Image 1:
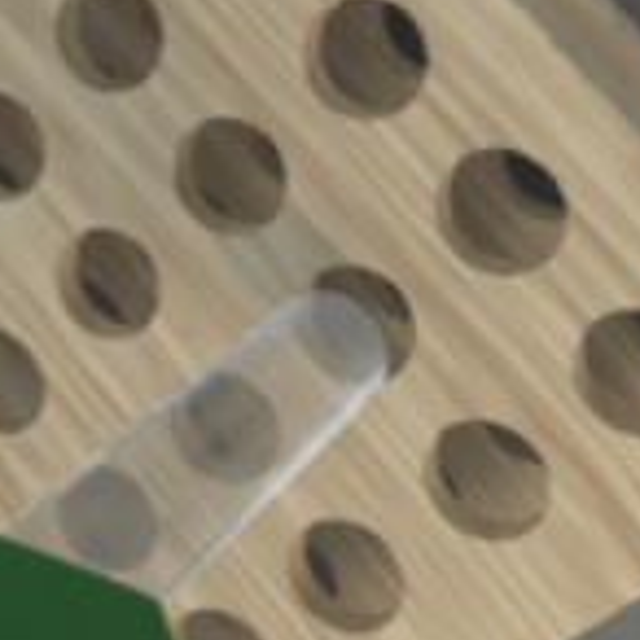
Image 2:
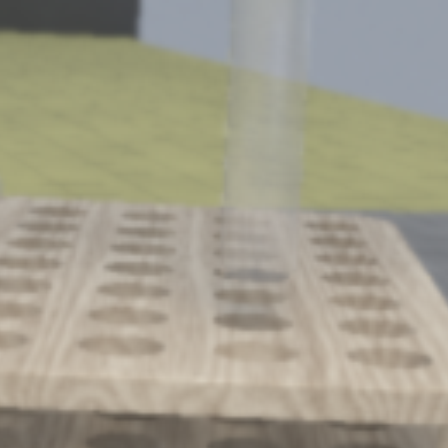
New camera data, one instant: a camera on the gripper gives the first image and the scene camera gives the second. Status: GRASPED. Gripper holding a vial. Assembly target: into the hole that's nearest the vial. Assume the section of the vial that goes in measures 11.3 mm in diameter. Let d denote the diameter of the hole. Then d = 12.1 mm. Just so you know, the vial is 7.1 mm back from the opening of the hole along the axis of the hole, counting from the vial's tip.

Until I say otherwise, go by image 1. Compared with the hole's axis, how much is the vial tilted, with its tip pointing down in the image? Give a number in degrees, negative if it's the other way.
0
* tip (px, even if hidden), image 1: (331, 346)
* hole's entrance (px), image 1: (354, 325)
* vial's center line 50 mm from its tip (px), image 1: (91, 561)
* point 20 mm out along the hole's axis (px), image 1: (280, 393)
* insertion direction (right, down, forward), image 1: [0.52, -0.19, 0.83]
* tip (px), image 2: (257, 275)
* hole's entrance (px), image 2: (253, 322)
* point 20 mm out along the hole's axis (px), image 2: (260, 188)
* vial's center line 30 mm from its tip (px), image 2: (268, 70)
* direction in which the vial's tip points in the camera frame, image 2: [-0.07, 0.97, 0.25]
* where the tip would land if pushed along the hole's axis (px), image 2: (254, 322)
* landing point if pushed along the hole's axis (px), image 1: (355, 324)
